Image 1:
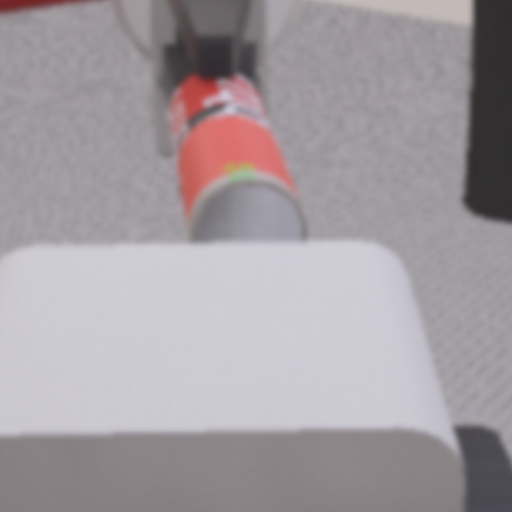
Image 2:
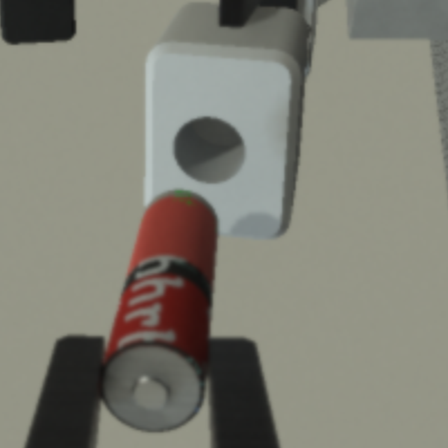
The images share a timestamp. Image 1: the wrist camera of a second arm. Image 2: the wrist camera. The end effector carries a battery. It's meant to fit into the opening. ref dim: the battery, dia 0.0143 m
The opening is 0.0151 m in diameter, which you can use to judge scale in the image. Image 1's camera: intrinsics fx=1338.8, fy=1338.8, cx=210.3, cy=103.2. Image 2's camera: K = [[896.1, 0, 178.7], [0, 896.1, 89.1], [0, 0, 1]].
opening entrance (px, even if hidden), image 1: (206, 351)
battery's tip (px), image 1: (248, 235)
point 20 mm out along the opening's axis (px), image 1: (205, 257)
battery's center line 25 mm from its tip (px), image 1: (229, 166)
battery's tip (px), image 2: (180, 224)
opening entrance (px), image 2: (209, 150)
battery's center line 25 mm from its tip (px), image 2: (168, 292)
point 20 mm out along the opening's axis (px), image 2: (192, 195)
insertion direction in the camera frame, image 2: [0.18, -0.35, 0.92]
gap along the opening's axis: 21.9 mm
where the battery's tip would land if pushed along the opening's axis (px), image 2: (199, 172)
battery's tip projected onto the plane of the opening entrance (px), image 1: (256, 335)

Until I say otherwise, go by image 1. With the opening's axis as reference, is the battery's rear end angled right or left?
left

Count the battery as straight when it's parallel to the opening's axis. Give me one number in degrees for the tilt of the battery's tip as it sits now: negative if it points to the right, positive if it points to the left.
-4.1°

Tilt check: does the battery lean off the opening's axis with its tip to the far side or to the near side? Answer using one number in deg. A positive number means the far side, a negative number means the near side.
-5.9

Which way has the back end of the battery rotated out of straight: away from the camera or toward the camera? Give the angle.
Away from the camera, 5.9°

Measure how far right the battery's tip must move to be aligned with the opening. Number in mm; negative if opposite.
-5.3

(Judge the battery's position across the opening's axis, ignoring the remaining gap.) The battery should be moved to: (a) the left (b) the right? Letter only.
a

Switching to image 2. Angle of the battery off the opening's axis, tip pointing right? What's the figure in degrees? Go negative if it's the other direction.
-4.6
